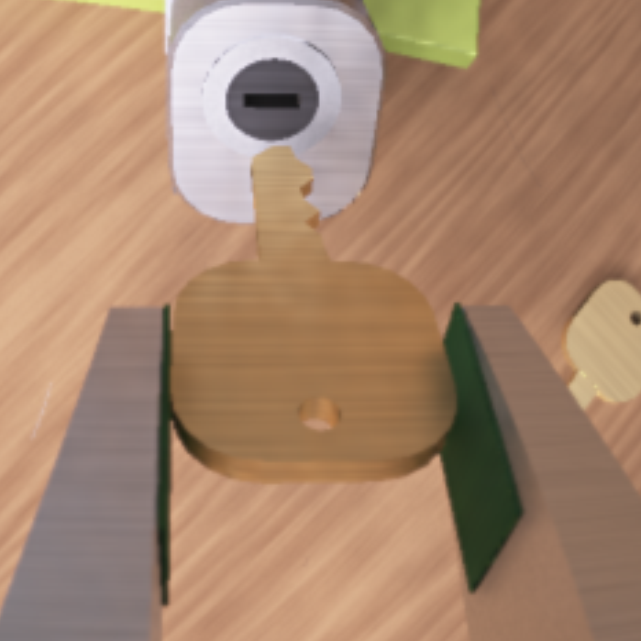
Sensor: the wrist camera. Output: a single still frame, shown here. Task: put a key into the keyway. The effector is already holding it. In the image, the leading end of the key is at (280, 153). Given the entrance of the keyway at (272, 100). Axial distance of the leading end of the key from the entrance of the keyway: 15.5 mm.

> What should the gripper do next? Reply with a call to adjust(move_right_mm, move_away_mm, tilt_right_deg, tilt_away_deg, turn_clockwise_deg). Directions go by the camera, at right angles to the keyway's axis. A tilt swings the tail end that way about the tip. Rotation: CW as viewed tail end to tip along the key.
adjust(0.0, 0.1, 0, 0, 0)
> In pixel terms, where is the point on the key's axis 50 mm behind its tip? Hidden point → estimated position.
(320, 446)
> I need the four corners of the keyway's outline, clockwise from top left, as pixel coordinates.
(244, 93), (301, 94), (300, 108), (243, 107)
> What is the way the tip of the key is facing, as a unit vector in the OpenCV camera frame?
[0.01, -0.66, 0.75]
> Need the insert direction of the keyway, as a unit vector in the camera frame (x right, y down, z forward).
[0.01, -0.66, 0.75]
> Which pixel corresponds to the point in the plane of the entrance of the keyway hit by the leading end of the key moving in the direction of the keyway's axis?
(272, 100)
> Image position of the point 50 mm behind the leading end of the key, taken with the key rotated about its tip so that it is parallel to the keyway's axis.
(322, 446)
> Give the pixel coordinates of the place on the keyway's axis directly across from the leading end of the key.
(280, 153)
